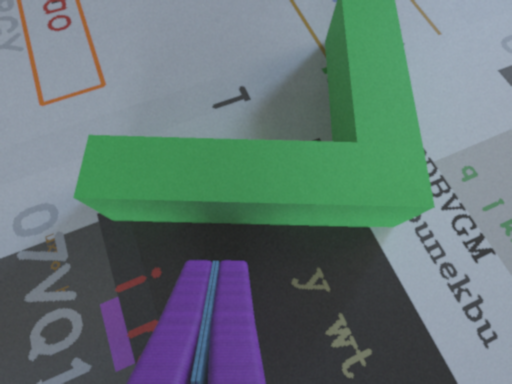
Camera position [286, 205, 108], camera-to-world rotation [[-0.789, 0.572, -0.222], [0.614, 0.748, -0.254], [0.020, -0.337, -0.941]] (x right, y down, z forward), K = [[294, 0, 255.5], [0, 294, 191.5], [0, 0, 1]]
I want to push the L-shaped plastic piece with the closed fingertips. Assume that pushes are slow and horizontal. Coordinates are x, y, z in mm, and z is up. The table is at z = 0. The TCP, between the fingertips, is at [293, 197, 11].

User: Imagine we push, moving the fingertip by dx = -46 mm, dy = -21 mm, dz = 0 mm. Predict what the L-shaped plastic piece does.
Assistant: It slides along with almost no turn.

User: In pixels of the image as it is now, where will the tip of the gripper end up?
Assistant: [288, 160]

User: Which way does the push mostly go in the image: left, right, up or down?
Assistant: up

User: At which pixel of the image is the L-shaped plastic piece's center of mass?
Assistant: [302, 140]

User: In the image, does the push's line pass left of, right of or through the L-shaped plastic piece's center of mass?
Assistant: Through it

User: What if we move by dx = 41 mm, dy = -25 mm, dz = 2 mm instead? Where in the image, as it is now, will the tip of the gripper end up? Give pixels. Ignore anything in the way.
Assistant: [54, 309]

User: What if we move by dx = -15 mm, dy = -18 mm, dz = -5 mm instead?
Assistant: [225, 222]
